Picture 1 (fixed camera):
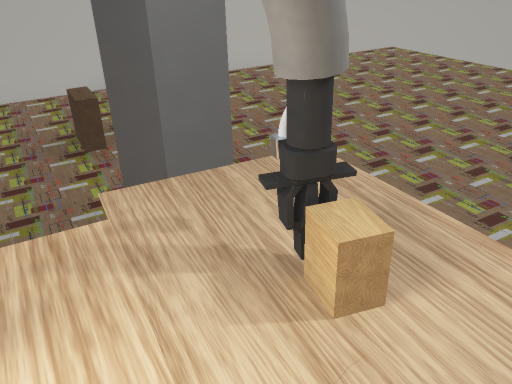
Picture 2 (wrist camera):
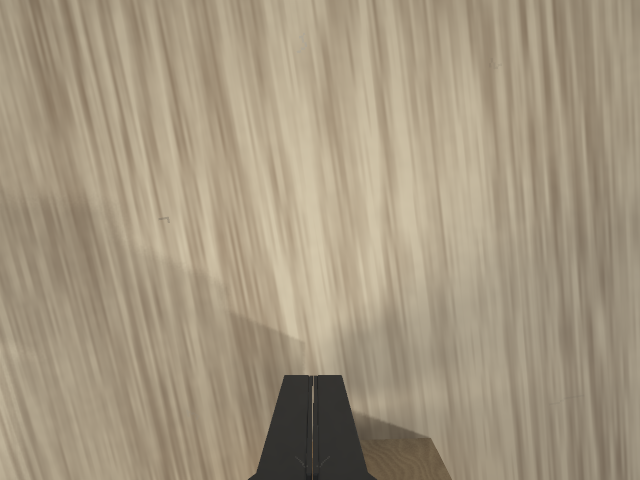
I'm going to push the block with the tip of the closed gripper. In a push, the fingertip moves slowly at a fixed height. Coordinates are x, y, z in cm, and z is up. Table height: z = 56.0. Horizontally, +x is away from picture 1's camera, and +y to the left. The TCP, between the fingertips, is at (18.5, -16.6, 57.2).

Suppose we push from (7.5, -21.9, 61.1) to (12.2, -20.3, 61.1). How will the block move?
It slides along with almost no turn.
